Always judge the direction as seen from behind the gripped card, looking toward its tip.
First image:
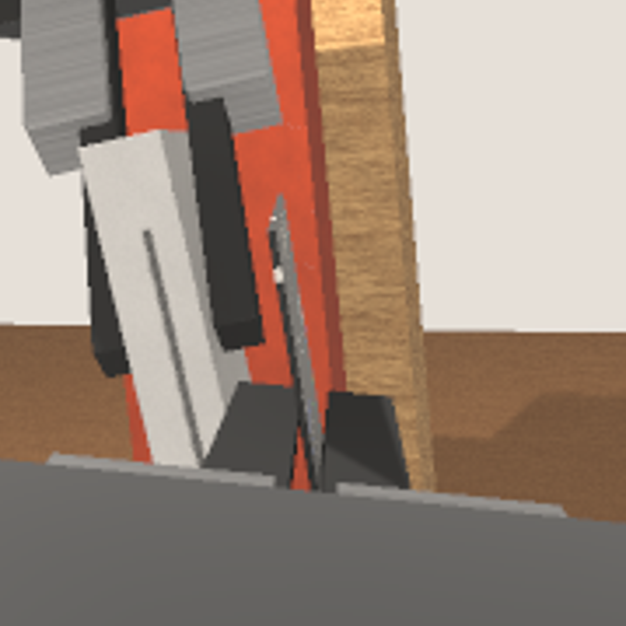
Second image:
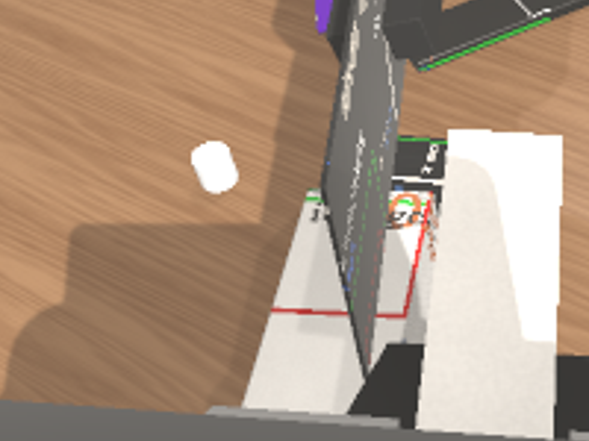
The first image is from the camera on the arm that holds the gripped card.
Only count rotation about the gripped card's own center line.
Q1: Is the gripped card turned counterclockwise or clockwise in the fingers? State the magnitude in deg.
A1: Counterclockwise, 15 degrees
